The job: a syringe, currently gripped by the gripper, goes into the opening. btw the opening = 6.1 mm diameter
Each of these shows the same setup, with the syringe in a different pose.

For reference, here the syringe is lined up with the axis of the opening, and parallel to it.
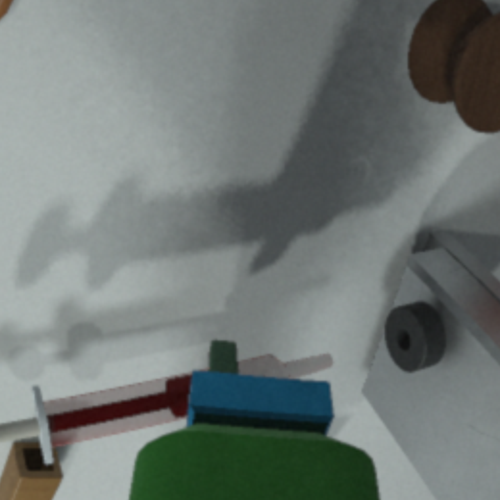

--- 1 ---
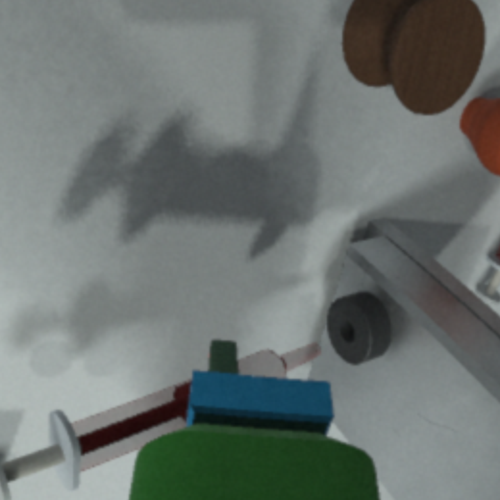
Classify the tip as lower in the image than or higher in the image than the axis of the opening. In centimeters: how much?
Lower, 0.17 cm
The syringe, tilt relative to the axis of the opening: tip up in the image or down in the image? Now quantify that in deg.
Up, 5 deg
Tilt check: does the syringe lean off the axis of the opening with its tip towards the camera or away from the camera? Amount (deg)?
Away, 7 deg
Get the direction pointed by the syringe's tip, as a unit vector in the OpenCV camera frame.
[0.86, -0.23, 0.46]

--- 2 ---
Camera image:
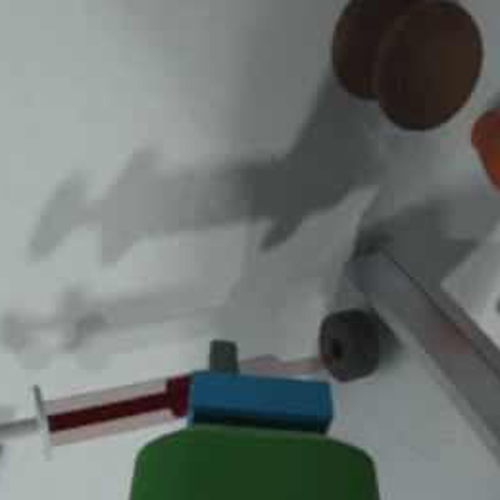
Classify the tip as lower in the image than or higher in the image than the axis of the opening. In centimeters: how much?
Lower, 0.24 cm
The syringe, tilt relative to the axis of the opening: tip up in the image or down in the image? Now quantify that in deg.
0 deg
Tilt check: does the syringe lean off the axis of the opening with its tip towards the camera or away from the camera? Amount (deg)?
0 deg
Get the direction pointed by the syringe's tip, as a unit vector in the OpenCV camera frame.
[0.96, -0.16, 0.24]

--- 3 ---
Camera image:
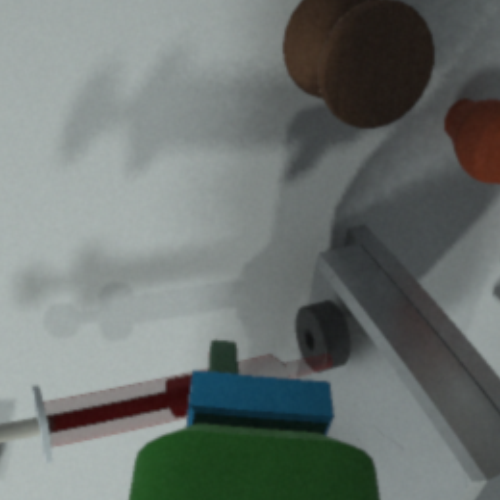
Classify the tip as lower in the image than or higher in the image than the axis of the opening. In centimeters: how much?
Lower, 0.65 cm
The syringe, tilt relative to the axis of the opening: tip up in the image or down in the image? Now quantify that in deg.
Down, 1 deg
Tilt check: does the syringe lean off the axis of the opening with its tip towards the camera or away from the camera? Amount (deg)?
Away, 5 deg
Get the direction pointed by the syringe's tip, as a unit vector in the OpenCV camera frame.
[0.96, -0.16, 0.24]

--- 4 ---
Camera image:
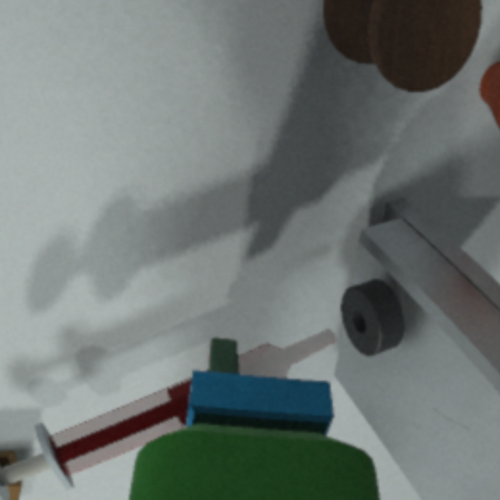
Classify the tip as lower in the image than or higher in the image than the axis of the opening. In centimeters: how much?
Lower, 0.09 cm
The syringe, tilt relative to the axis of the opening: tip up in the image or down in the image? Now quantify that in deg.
Up, 6 deg
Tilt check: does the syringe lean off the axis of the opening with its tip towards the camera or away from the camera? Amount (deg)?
Towards, 6 deg
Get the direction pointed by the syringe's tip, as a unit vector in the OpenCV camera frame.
[0.92, -0.38, 0.10]

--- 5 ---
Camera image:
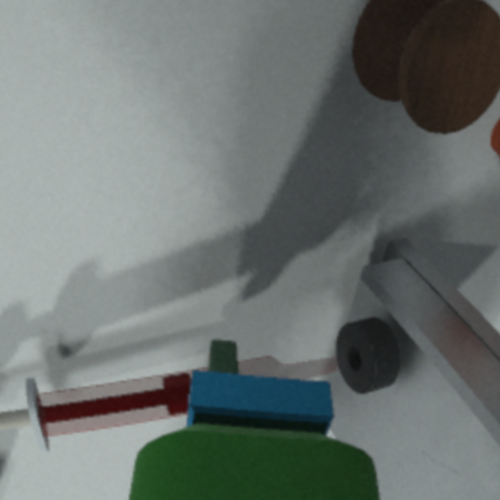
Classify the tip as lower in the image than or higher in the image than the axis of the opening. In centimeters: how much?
Higher, 0.01 cm
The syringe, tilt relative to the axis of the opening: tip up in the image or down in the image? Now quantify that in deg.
Down, 3 deg
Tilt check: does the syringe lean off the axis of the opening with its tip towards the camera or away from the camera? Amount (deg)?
Towards, 9 deg
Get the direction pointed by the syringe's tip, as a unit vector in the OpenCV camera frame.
[0.99, -0.15, 0.07]

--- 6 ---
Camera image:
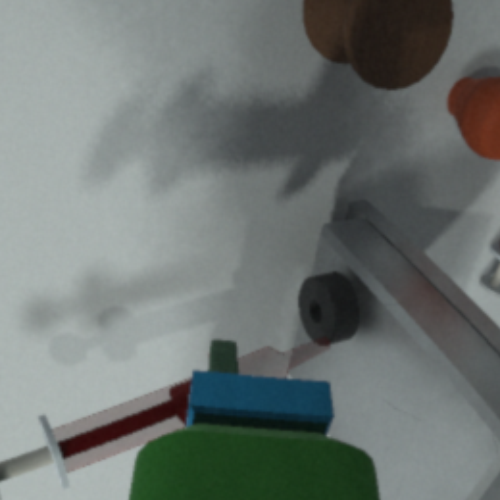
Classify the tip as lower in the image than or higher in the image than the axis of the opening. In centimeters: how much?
Lower, 0.83 cm
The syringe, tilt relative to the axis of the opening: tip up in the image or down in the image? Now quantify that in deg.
Up, 8 deg
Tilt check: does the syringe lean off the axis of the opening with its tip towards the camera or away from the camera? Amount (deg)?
0 deg
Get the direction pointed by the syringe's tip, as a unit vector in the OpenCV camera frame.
[0.91, -0.29, 0.28]

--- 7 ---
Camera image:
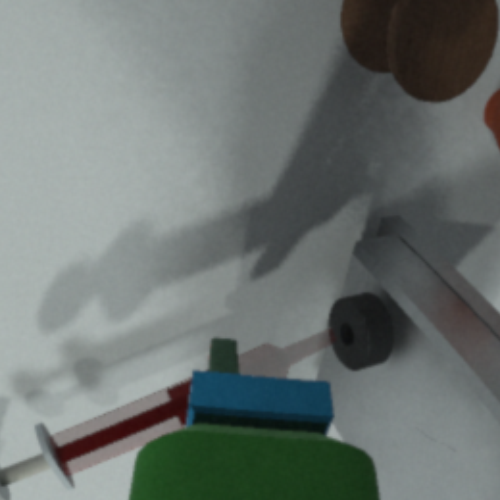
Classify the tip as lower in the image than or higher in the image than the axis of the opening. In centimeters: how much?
Higher, 0.08 cm
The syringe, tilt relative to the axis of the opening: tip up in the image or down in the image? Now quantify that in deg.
Up, 11 deg
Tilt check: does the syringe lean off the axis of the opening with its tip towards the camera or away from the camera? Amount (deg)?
Towards, 11 deg
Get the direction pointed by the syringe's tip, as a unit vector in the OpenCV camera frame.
[0.92, -0.38, 0.09]
